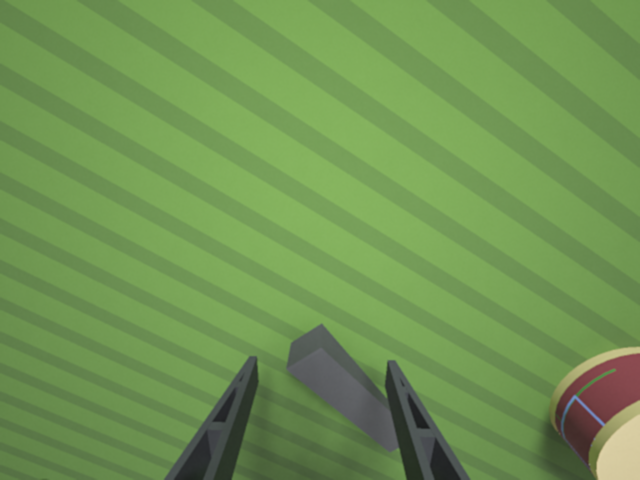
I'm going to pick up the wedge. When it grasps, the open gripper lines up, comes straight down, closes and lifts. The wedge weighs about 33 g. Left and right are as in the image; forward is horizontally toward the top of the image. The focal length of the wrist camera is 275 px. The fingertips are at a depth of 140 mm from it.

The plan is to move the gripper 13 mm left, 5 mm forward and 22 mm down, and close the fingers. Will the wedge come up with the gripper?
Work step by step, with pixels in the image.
Open fingertips: (243, 333) and (355, 336)
Their height above the table: 12 mm
Way in: clear.
The fingers overlap it by 10 mm from their tips.
They meet a corner or a slope.
That's too steep for friction to hold.
Answer: No.

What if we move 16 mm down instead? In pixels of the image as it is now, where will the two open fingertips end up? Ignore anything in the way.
(264, 347) and (380, 351)

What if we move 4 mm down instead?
(259, 363) and (384, 367)
